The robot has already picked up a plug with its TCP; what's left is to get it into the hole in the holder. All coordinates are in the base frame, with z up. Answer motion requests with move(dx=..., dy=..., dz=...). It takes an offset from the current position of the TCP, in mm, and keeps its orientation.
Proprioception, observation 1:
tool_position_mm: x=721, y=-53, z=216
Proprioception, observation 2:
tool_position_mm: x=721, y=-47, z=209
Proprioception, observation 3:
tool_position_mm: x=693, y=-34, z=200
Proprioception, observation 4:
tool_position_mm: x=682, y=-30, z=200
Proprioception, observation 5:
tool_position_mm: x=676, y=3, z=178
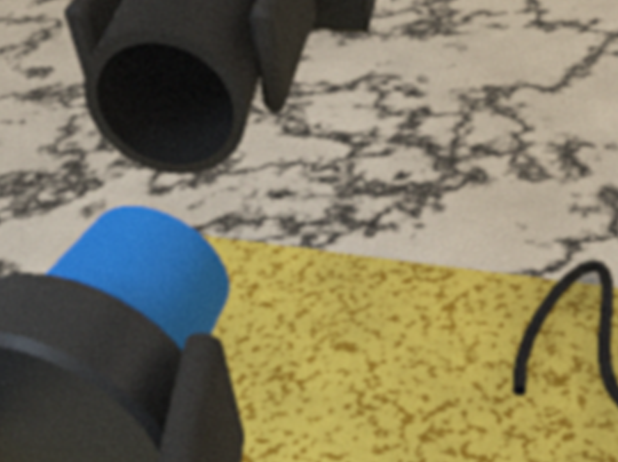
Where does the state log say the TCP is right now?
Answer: x=676, y=3, z=178
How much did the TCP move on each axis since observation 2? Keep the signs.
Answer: x=-45, y=50, z=-31
